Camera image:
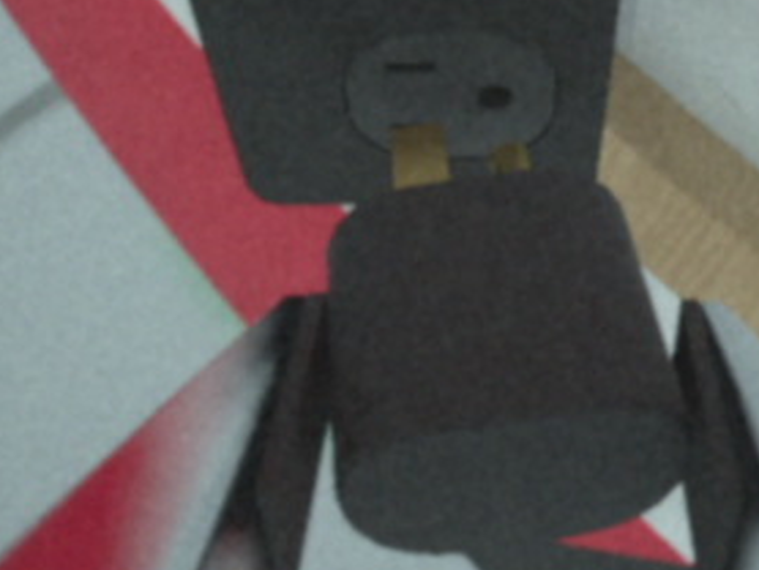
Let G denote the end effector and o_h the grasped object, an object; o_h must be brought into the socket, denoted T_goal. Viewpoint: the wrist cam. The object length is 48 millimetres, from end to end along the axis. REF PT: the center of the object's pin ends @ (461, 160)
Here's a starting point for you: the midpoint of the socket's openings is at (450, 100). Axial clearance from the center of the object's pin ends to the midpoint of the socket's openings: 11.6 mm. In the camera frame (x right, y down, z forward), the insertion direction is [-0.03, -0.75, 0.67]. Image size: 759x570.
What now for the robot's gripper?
Tilt the object's back end 6.2 deg to the left and 10.1 deg away from the viewer, pivoting on its tip. Roll it 3.2 deg clockwise, as seen from its back end. Shift the object 1.5 mm to the left and 1.7 mm away from the viewer. Then push it straight in.
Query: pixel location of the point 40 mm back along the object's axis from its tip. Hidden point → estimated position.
(506, 427)
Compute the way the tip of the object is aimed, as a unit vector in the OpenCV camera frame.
[-0.14, -0.61, 0.78]
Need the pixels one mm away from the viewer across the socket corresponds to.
4.8
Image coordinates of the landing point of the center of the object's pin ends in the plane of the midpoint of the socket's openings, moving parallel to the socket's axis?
(461, 92)
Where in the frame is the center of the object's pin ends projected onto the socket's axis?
(450, 168)
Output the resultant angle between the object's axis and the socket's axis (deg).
11.9 deg
